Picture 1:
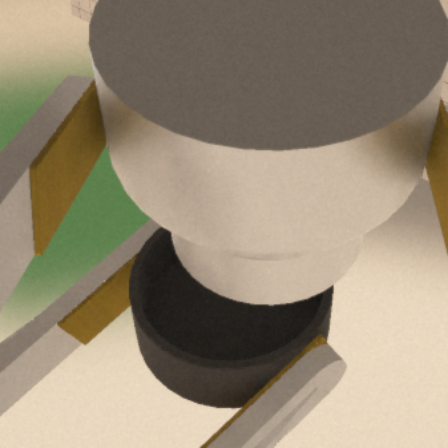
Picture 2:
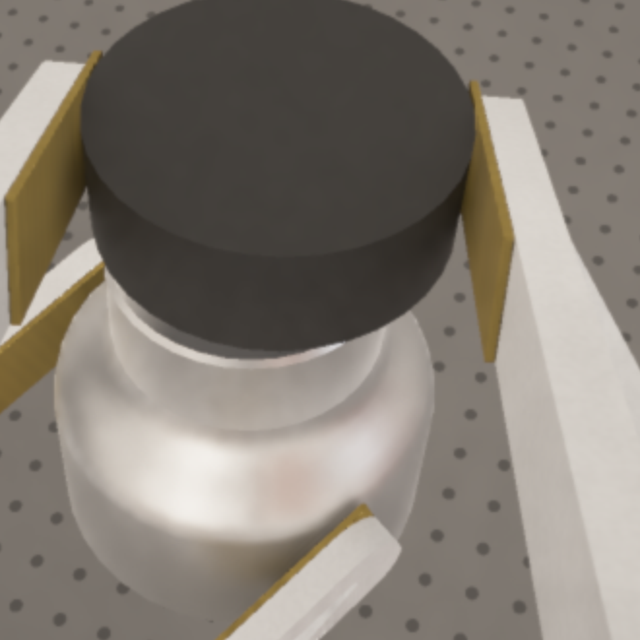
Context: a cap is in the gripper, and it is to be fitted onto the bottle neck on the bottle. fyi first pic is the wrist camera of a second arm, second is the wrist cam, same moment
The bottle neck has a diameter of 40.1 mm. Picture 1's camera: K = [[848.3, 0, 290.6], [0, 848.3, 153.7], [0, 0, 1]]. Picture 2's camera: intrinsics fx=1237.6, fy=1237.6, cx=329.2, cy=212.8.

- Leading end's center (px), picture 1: (231, 278)
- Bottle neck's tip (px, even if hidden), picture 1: (268, 226)
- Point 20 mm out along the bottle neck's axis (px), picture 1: (267, 282)
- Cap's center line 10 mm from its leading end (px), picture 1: (232, 304)
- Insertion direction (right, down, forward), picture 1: [0.03, -0.69, -0.72]
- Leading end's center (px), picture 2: (275, 206)
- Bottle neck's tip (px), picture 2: (250, 247)
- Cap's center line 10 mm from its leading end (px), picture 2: (278, 148)
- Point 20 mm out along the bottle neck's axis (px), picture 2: (253, 141)
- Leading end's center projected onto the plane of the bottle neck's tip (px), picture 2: (271, 289)
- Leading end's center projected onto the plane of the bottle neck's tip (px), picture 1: (230, 232)
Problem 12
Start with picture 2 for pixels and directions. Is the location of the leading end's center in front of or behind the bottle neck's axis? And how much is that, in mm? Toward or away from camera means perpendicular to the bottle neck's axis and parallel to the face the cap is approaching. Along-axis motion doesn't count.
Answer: 7.4 mm in front
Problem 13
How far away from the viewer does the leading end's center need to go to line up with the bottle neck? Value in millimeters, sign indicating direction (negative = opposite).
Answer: 7.4
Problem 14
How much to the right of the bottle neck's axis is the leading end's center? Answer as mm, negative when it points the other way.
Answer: 3.0
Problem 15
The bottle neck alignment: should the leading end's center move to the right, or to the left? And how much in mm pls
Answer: 3.0 mm left
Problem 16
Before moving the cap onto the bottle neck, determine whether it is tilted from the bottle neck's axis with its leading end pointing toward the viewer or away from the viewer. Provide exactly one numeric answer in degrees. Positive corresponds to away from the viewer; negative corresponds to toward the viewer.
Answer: 0
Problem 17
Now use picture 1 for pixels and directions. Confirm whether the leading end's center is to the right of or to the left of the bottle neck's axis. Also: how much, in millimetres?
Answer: 7.9 mm left
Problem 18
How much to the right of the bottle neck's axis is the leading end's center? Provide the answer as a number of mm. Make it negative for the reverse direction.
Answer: -7.9
